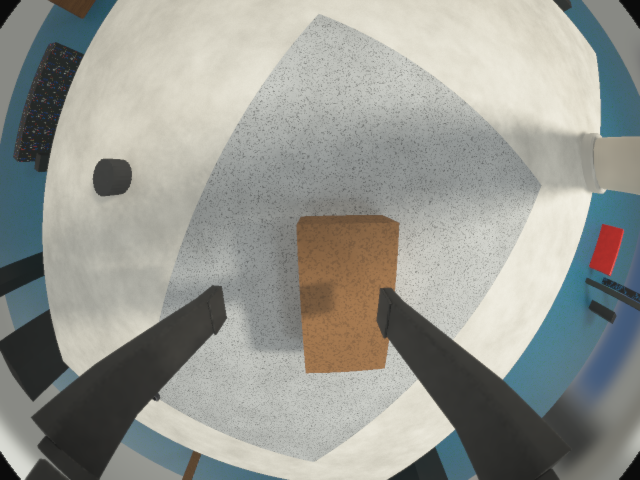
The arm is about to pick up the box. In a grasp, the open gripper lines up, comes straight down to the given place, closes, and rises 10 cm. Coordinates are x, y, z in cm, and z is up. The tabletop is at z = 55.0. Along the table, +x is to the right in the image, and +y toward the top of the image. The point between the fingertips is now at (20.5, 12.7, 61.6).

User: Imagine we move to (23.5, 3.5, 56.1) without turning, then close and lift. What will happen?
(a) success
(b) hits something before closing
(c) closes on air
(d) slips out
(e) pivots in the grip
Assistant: c

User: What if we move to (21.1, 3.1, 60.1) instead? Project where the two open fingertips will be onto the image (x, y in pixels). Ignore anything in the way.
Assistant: (259, 391) and (367, 392)

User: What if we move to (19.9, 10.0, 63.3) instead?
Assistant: (214, 353) and (368, 359)

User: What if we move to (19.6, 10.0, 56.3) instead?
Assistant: (240, 302) and (348, 304)

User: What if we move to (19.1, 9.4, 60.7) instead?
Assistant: (218, 336) and (349, 342)

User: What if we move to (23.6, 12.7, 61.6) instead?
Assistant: (275, 305) and (426, 301)

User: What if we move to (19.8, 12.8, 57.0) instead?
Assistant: (236, 274) and (354, 275)

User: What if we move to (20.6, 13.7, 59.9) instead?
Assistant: (233, 277) and (374, 278)
